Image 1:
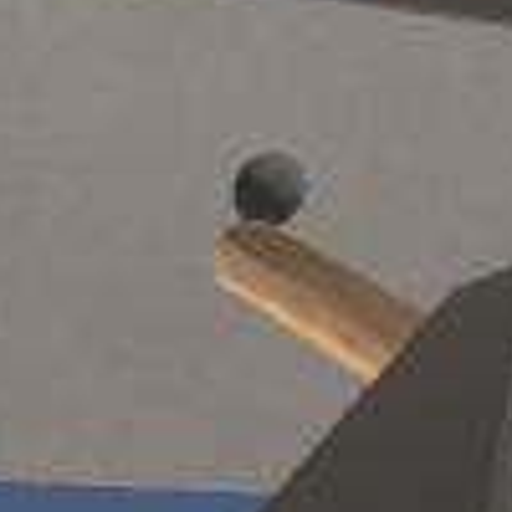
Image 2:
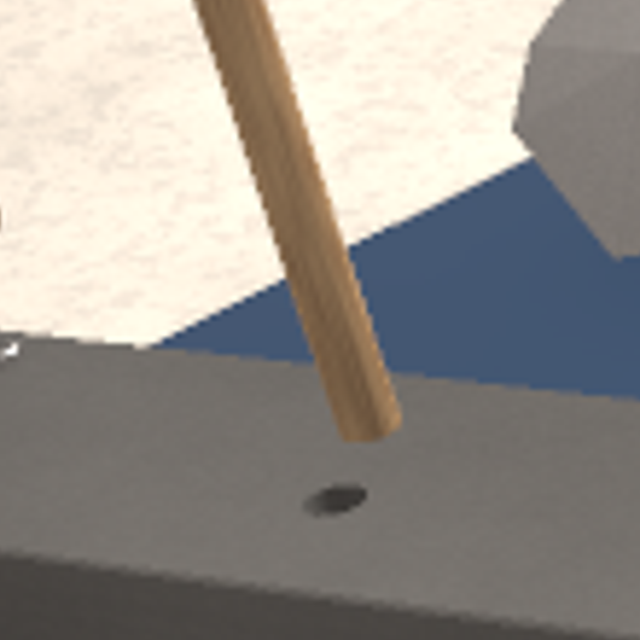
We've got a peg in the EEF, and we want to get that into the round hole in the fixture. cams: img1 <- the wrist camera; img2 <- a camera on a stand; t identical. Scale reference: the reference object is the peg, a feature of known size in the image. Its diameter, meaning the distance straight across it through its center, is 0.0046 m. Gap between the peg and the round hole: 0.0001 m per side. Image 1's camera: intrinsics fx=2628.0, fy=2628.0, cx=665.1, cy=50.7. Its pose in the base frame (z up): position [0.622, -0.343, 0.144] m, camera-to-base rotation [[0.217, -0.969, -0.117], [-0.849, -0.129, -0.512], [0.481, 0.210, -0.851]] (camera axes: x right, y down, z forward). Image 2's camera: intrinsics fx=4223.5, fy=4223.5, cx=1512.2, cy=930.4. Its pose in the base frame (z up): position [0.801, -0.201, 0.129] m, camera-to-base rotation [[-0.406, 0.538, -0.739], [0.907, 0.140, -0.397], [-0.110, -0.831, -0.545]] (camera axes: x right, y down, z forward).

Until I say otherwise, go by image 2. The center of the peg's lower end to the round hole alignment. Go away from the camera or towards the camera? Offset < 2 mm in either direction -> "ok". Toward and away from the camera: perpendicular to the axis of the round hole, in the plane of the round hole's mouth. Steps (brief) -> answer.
Image 2: tip at (370, 427), round hole at (334, 500)
Image 1: tip at (249, 256), round hole at (269, 189)
Let g be the gap along the axis, d the offset away from image 2's camera, and s the offset to the right in image 2
s ≈ 3.9 mm
In image 2 it looks 4.5 mm out along the axis: 0.91 g + 0.41 d = 4.5
In image 1 it looks 1.4 mm out along the axis: 0.43 g + 0.85 d - 0.29 s = 1.4
Solving: g = 4.7 mm, d = 0.6 mm
Answer: ok
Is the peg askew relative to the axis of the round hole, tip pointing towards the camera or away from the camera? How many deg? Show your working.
If it were straight, the peg would be seen about 66° from end-on
It's seen about 63° from end-on
Its tail end leans 66 - 63 = 3° towards the camera, so its tip points away from the camera
Answer: 3° away
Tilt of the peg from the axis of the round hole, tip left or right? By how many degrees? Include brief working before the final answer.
Tip at (370, 427)
30 mm back along its center line: (246, 51)
If it were straight, that would be at (259, 39)
The difference has a component of 16.1 px left
At about 14.86 px/mm, that's 16.1 / 14.86 = 1.1 mm
Its tail end leans asin(1.1 / 30) = 2° that way, so its tip points right
Answer: 2° right
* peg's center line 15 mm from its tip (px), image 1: (344, 314)
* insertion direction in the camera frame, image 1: [-0.48, -0.21, 0.85]
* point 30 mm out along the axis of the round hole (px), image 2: (221, 118)
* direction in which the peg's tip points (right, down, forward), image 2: [0.12, 0.79, 0.60]
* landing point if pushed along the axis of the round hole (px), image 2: (386, 483)
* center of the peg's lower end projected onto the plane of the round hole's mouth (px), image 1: (223, 235)
